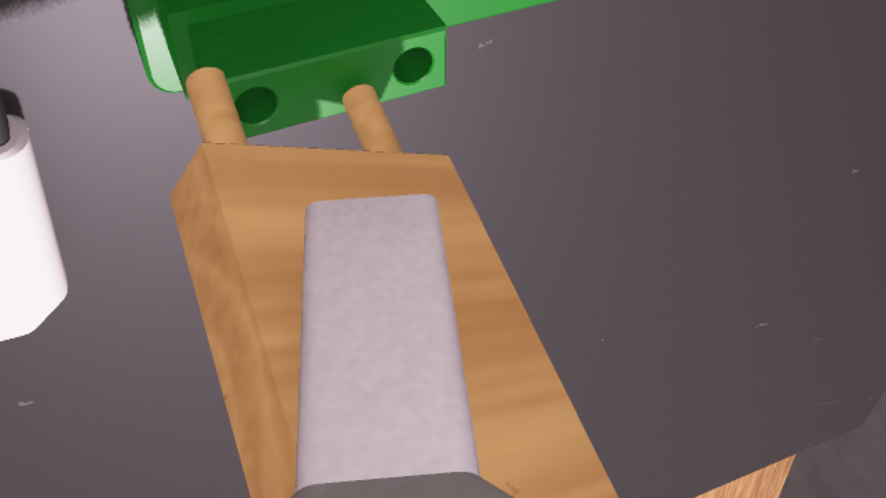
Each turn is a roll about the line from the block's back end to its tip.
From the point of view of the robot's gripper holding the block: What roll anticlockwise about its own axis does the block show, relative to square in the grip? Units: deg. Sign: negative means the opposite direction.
-28

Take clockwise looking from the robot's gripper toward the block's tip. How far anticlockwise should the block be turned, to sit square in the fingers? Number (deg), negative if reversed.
28

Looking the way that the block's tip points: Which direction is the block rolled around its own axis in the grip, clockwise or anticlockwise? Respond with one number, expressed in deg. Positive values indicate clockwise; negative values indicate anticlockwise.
28
